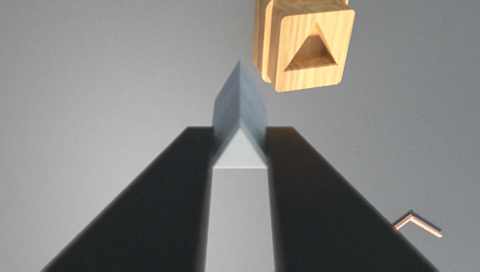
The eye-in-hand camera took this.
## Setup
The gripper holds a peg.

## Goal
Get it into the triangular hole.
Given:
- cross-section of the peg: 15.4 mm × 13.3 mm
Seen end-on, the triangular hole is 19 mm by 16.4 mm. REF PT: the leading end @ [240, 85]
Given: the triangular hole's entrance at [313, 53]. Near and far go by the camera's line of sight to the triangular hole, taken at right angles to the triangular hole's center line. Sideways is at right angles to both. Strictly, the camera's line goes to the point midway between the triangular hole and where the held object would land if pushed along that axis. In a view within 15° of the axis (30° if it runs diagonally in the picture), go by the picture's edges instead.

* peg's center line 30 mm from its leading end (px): [240, 138]
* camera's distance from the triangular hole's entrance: 14.4 cm
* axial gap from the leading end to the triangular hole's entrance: 11.7 mm
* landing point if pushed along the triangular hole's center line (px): [230, 65]
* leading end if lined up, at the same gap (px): [327, 71]
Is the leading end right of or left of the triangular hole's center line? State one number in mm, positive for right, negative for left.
-24.8
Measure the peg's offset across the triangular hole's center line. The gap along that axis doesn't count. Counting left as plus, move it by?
-24.8 mm
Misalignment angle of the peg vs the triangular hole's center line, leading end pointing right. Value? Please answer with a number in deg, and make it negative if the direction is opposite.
8
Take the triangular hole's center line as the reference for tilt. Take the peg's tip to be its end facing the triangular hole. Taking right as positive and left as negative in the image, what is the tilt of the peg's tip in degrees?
8°
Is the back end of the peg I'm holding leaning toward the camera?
Yes.
